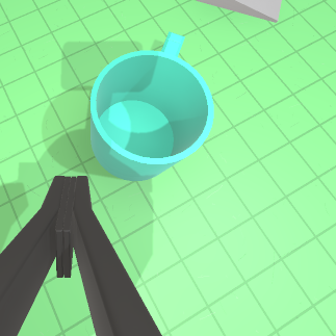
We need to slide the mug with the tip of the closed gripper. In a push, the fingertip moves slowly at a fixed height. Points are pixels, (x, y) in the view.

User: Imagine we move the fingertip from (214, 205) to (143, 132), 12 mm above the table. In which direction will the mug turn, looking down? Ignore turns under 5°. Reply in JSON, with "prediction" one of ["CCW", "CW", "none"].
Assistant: {"prediction": "none"}
